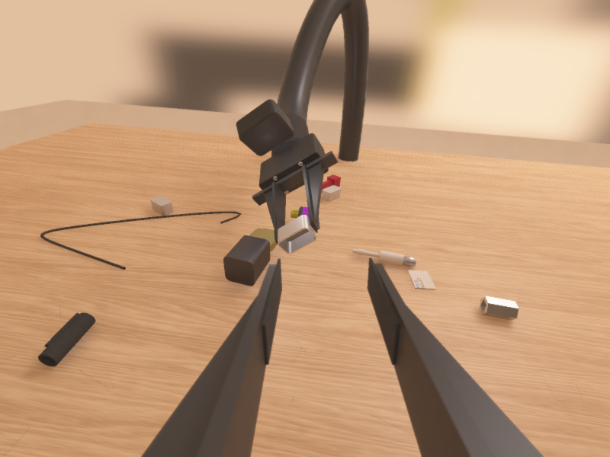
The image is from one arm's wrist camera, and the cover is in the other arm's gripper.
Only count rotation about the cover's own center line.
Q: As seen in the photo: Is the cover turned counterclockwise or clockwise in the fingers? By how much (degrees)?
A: 4.1° counterclockwise
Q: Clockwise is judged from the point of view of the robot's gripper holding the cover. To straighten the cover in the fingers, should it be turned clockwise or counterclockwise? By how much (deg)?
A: 4.1° counterclockwise
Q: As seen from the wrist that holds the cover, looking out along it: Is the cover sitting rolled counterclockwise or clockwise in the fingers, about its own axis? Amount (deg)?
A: 4.1° clockwise
